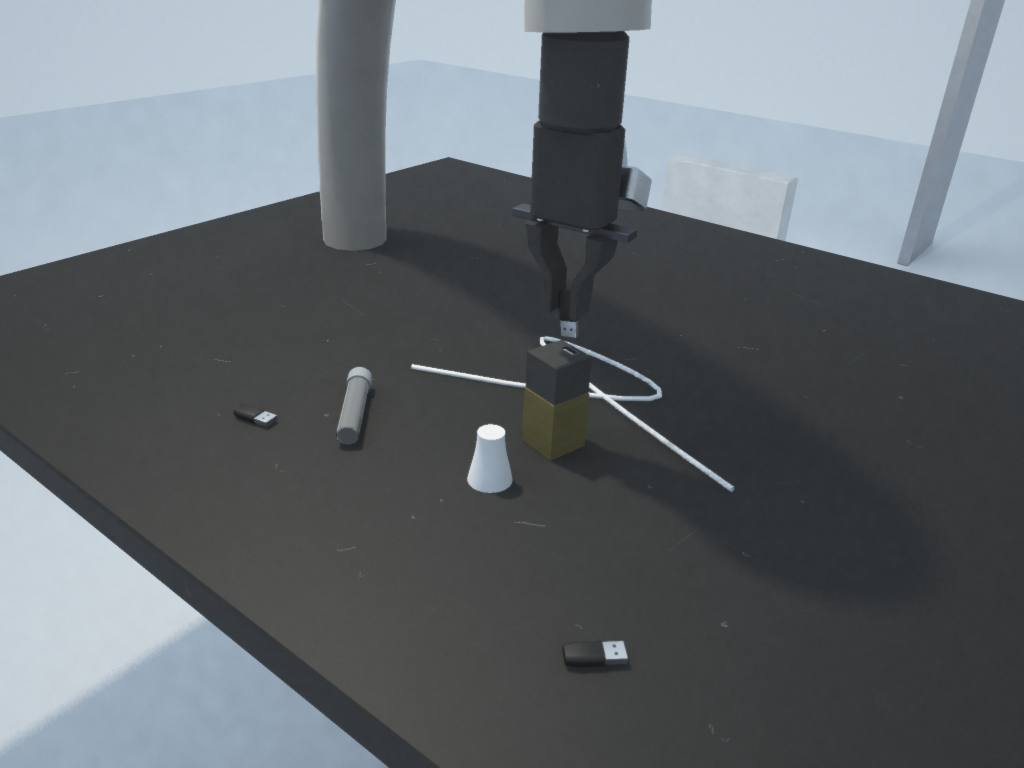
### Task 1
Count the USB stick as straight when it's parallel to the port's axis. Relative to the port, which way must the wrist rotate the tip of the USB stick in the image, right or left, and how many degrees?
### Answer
Left, 7 degrees
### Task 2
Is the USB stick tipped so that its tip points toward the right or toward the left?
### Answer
Its tip points toward the right.
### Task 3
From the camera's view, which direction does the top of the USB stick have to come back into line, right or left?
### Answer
Right
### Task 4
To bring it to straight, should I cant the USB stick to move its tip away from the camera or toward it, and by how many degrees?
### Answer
Tip away from the camera, 8°
